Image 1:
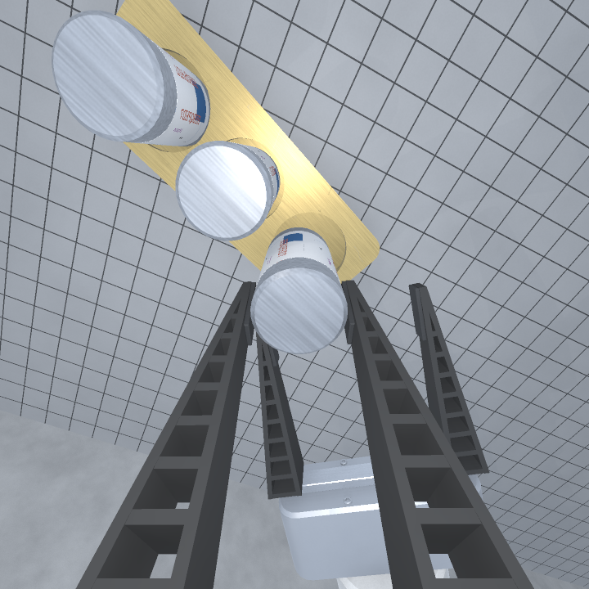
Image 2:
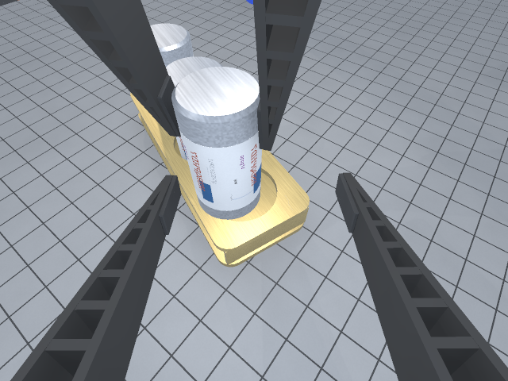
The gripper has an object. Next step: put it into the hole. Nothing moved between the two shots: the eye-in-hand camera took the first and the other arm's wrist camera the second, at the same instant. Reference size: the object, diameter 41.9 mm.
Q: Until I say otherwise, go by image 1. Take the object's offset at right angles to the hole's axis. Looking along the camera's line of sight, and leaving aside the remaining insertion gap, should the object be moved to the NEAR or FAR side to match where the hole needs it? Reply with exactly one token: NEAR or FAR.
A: NEAR
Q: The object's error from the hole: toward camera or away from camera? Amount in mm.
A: Away from camera, 4.7 mm.
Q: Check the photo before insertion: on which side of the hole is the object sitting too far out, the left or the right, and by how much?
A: The left, 7.3 mm
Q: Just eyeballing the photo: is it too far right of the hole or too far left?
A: It's too far left.
